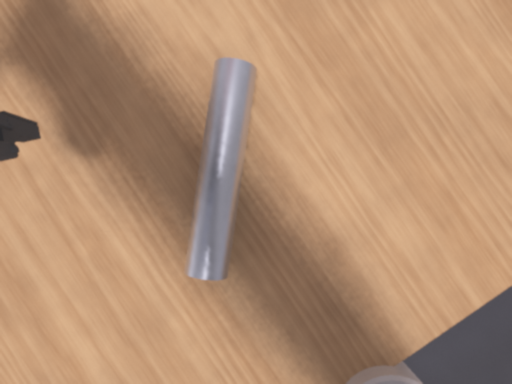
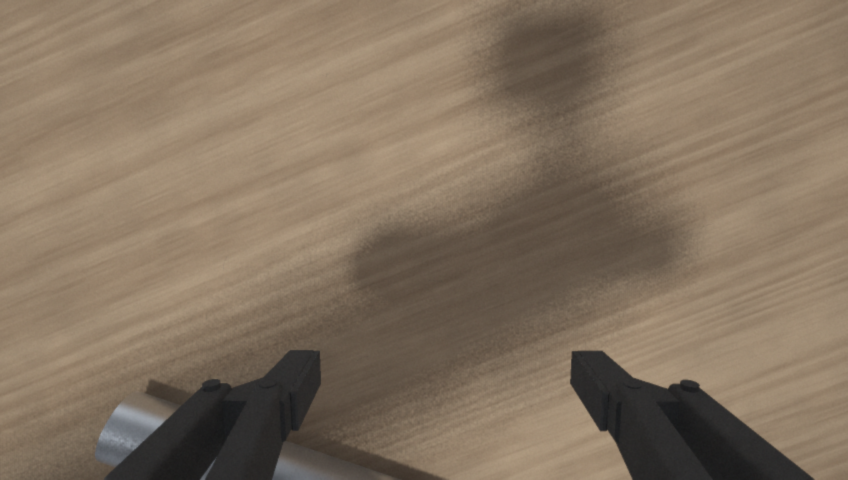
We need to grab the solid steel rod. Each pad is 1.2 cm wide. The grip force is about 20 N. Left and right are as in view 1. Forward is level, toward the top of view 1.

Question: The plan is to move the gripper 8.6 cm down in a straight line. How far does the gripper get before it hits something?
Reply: All the way
